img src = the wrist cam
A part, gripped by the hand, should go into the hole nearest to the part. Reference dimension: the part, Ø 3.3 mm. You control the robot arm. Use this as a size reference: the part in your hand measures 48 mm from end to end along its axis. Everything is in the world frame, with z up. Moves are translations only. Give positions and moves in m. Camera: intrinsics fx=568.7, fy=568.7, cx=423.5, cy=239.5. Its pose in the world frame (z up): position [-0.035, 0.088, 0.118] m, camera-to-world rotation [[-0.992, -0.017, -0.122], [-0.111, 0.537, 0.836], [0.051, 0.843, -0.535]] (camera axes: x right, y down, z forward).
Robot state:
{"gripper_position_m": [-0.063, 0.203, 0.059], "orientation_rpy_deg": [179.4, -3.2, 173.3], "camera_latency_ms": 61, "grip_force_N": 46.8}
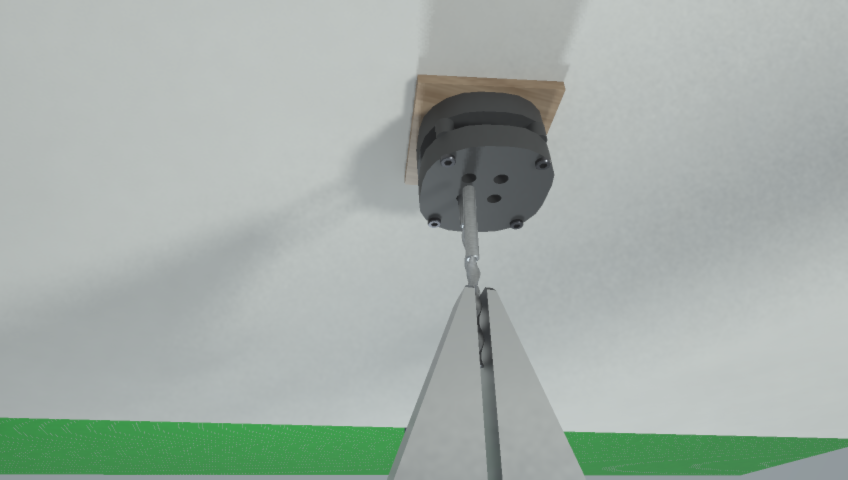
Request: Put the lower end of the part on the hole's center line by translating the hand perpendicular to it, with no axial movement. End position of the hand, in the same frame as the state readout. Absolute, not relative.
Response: [-0.064, 0.205, 0.059]
